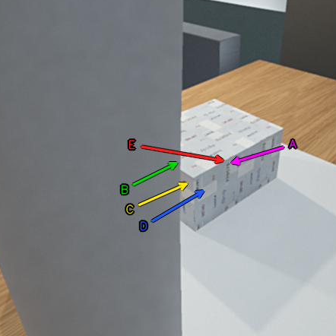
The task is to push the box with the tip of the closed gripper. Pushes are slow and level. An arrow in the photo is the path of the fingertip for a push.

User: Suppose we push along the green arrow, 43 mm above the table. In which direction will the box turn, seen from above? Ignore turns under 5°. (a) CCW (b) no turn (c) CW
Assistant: b

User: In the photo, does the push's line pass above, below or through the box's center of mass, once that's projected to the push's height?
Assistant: Through it

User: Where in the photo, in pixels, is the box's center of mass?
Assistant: (206, 157)

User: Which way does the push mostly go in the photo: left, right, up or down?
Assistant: right
